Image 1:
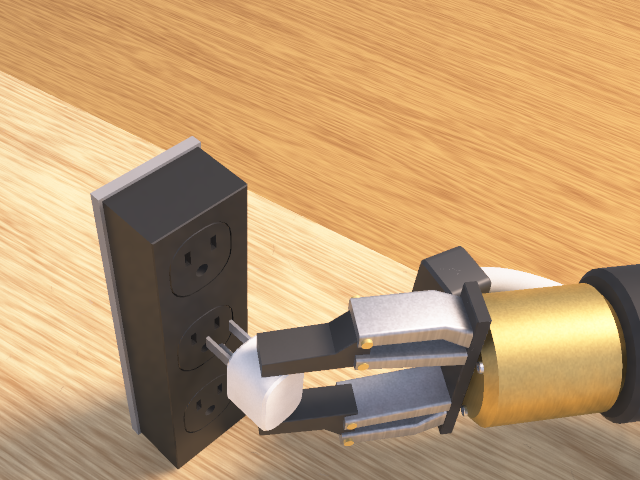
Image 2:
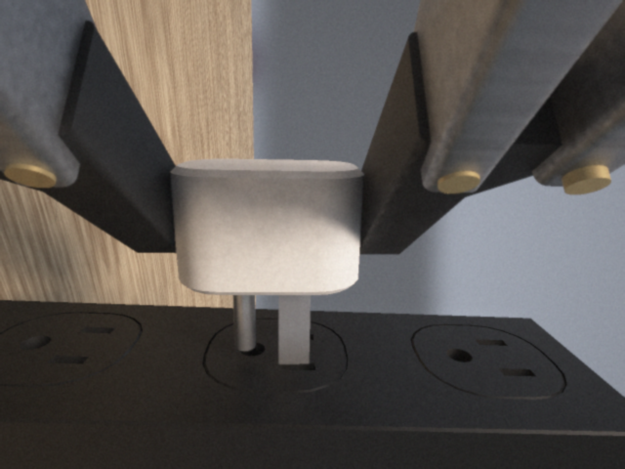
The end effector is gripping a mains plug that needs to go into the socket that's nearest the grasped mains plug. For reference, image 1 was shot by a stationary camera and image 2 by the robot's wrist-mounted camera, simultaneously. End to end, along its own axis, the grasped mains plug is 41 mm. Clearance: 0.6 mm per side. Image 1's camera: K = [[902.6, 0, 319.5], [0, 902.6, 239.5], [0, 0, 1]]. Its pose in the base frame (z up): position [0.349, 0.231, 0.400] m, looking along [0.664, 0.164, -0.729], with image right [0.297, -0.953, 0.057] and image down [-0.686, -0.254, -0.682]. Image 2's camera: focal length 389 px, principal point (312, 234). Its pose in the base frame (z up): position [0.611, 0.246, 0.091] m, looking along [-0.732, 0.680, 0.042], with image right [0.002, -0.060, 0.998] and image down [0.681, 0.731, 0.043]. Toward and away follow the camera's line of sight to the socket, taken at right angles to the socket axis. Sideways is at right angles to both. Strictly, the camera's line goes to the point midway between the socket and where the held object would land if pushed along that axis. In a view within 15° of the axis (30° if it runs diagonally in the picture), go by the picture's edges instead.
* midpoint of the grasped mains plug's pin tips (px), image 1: (218, 339)
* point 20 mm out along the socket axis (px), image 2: (279, 271)

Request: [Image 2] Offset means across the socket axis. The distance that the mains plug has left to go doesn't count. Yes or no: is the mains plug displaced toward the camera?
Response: Yes

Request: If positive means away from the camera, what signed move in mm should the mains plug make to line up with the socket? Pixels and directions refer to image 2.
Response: +4 mm
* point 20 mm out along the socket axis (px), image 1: (237, 366)
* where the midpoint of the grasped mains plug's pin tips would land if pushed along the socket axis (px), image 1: (213, 334)
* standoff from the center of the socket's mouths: 3 mm
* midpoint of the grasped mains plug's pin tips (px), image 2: (271, 346)
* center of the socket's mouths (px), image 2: (277, 349)
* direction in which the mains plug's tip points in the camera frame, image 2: [-0.02, 0.96, 0.27]

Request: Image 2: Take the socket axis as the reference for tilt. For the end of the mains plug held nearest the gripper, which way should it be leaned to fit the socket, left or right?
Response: right
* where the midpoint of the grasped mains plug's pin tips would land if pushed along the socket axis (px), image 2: (271, 359)
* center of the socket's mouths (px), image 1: (205, 338)

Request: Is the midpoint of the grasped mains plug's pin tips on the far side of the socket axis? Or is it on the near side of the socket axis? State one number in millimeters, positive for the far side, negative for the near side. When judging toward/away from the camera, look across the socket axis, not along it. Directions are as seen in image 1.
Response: 3

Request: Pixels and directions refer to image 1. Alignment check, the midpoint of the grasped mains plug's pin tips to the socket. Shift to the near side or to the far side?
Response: near side

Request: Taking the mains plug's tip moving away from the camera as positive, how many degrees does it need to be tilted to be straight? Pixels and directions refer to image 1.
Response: 2°
